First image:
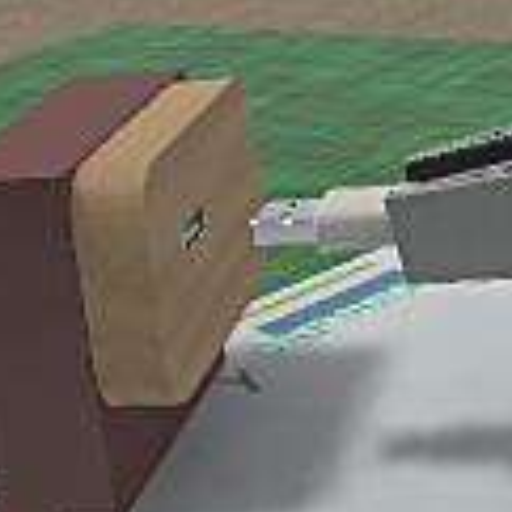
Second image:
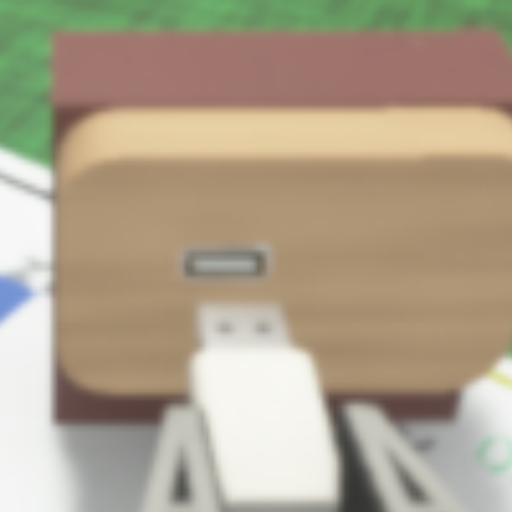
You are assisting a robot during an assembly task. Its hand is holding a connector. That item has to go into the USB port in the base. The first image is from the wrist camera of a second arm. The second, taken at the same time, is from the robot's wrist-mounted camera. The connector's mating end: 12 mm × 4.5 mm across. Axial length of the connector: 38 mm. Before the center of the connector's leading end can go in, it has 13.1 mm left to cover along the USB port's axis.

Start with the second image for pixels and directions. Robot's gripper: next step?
It's lined up and straight, so push it straight in.
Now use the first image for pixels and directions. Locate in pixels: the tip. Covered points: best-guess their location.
(260, 223)
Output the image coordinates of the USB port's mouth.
(193, 228)
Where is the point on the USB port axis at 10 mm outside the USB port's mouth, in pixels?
(244, 225)
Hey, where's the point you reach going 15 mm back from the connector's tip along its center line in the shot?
(338, 219)
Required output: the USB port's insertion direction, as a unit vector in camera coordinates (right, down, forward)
[-0.98, 0.08, 0.20]
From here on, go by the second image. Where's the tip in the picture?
(236, 315)
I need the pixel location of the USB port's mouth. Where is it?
(225, 262)
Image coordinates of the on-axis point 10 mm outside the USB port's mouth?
(234, 303)
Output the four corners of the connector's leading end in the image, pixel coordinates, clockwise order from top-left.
(196, 303), (280, 302), (276, 327), (194, 327)
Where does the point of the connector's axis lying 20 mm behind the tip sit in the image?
(256, 411)
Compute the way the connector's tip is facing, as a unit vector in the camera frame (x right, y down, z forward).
[-0.01, -0.61, 0.79]
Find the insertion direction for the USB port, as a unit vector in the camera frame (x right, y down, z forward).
[-0.01, -0.62, 0.79]
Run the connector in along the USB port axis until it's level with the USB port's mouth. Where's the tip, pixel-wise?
(225, 261)
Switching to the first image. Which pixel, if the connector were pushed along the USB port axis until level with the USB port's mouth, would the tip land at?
(193, 227)
